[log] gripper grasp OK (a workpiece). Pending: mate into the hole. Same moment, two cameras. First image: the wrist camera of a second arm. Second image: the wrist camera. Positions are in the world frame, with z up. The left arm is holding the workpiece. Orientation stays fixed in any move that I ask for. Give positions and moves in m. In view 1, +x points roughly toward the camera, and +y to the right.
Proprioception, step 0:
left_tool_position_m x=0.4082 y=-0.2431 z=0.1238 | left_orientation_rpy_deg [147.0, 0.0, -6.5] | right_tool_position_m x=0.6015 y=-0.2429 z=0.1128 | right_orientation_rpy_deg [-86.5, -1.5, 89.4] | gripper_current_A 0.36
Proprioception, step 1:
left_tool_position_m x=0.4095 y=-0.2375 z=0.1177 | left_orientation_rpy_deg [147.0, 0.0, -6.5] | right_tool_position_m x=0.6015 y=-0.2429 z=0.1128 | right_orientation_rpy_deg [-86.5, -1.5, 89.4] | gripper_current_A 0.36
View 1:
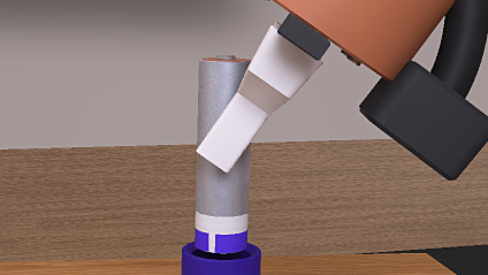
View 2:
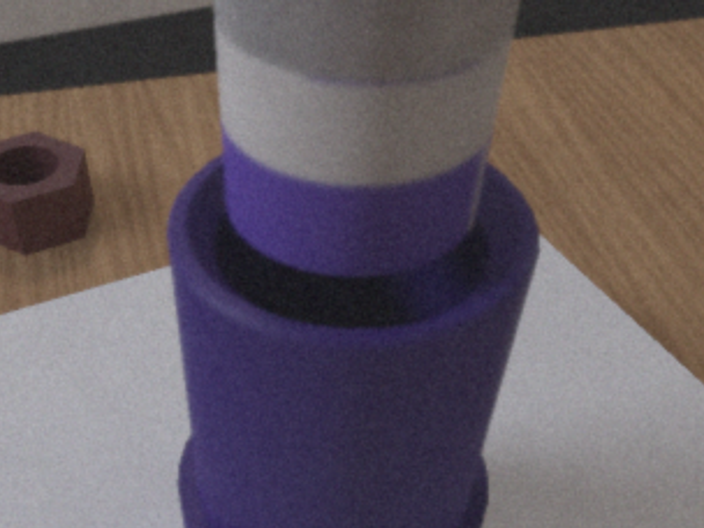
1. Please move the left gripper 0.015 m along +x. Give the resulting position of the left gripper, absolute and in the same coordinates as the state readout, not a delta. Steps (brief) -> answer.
Now at x=0.4095 y=-0.2375 z=0.1177
Move by x=0.0150 y=0.0000 z=0.0000
x: 0.4095 + 0.0150 = 0.4245
y: -0.2375 + 0.0000 = -0.2375
z: 0.1177 + 0.0000 = 0.1177
So: x=0.4245 y=-0.2375 z=0.1177
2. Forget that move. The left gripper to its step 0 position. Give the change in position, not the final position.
x=-0.0013 y=-0.0056 z=0.0061
